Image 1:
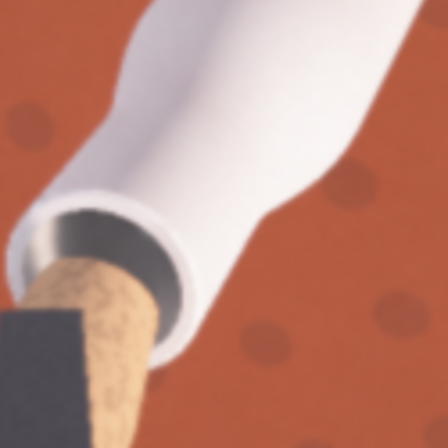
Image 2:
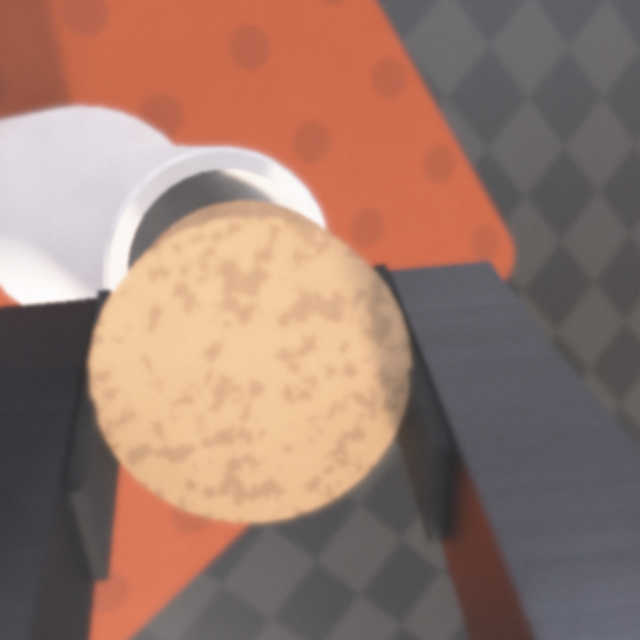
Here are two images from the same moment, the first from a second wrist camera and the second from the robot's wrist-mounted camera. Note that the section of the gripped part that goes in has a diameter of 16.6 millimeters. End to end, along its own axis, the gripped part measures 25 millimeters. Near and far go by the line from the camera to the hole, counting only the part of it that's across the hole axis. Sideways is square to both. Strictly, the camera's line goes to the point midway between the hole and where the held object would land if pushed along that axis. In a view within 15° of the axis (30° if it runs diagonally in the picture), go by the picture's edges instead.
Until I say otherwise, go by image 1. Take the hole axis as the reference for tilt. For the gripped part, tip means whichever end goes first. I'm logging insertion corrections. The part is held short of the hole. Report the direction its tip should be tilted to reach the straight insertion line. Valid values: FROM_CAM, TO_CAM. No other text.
FROM_CAM

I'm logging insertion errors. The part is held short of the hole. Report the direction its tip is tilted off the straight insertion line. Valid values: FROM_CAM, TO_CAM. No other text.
TO_CAM

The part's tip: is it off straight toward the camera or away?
Toward, by 19°.

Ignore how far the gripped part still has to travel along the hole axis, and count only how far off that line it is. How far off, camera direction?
1 mm too close to the camera.

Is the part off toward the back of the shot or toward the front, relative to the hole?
Toward the front

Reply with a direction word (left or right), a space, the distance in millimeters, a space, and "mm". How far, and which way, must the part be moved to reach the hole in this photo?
left 1 mm
